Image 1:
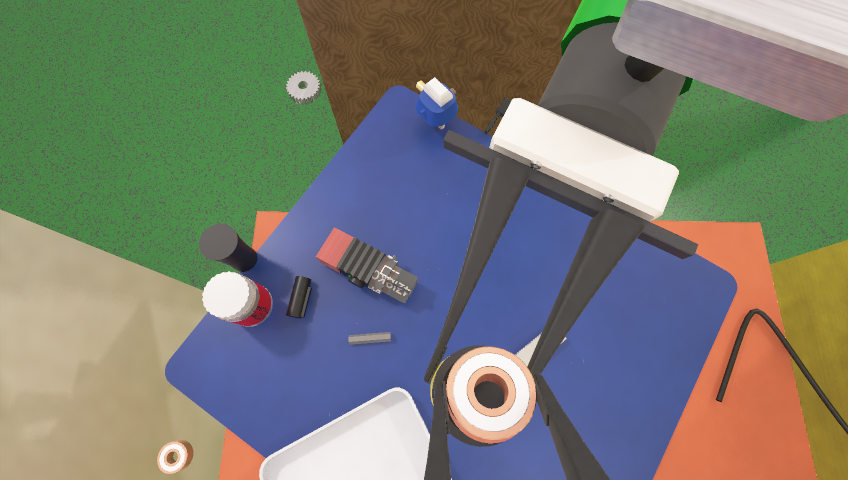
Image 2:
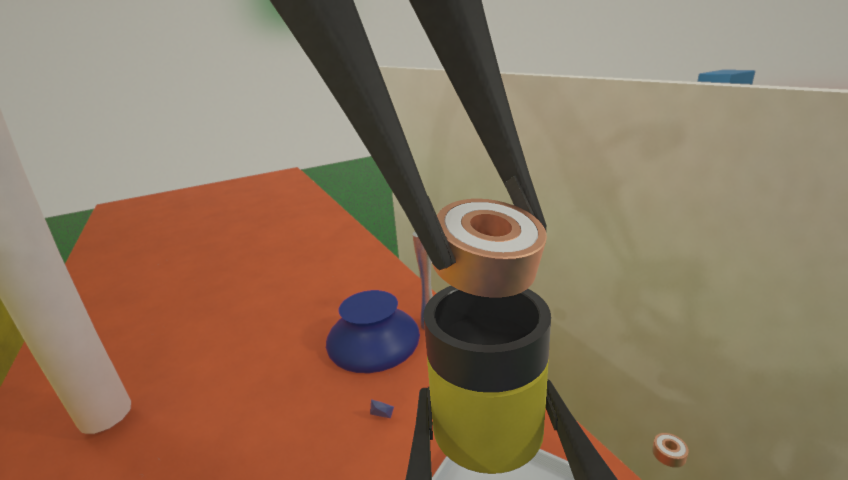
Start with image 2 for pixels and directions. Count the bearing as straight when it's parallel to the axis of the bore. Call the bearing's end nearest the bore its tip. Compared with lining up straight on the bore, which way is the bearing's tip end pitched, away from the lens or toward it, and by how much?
Away from the lens, 8°

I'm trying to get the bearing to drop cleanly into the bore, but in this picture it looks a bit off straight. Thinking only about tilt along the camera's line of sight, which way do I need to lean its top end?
Away from the camera

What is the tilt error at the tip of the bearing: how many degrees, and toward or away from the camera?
8° away from the camera

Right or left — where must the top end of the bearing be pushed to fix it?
It must be pushed to the left.

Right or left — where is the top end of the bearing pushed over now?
It is pushed over to the right.

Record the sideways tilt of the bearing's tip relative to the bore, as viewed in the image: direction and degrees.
Left, 10°
